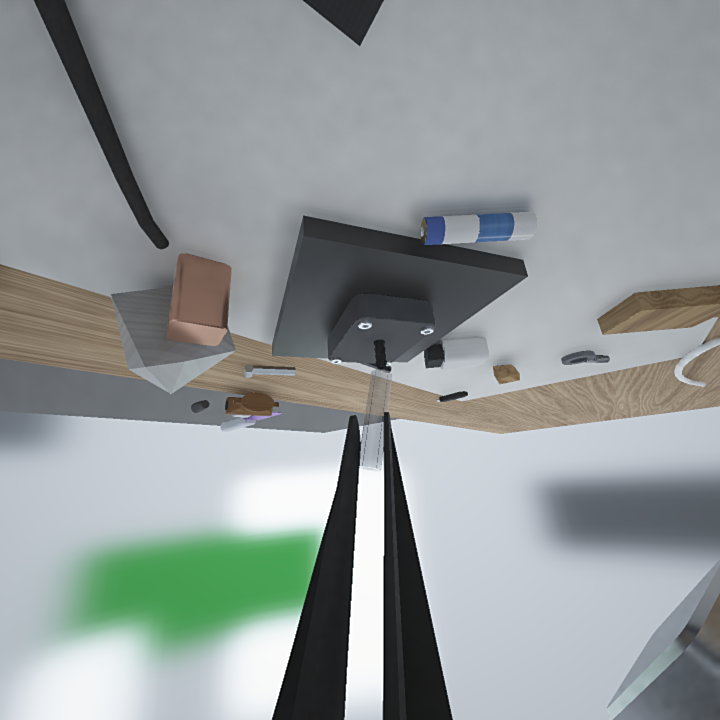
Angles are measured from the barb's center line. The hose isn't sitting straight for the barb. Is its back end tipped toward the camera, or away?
Toward
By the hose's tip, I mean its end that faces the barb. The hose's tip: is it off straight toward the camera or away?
Away, by 8.2°.
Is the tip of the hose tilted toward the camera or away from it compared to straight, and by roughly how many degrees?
Away from the camera, 8.2°
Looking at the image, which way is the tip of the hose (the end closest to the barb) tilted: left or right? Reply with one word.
right
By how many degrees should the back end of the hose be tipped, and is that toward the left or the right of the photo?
11.9°, toward the right.
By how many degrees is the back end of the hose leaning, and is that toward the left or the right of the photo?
11.9°, toward the left.
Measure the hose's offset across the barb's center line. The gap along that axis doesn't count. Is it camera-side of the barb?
Yes.
